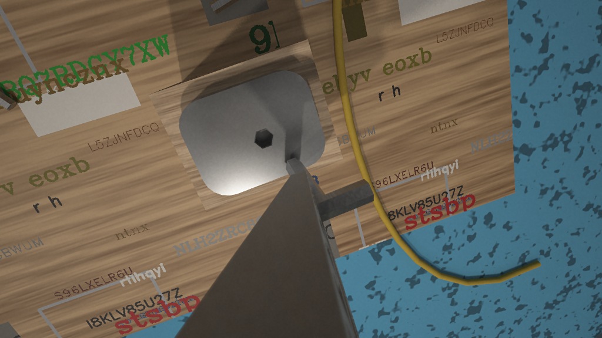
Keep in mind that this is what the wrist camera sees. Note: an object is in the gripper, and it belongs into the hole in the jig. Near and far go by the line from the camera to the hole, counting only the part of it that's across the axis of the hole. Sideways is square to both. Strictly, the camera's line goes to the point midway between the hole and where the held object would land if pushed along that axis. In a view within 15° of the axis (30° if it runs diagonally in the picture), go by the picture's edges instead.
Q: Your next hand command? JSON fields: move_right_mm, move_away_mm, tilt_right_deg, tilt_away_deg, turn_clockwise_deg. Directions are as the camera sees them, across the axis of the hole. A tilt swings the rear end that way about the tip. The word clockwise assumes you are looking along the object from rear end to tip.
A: {"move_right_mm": -5.5, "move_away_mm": -13.3, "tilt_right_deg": -1, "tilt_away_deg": 0, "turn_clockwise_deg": 0}

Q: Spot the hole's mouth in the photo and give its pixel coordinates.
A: x=264, y=138

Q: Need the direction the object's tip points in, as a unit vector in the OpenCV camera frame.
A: [-0.22, -0.31, 0.93]

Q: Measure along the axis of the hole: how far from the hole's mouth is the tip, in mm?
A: Can't tell exactly from nearly end-on: probably 0 to 4 mm. A side view would help.

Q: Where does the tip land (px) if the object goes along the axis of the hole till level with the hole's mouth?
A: x=292, y=163

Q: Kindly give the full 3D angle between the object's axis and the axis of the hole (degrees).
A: 1 degree
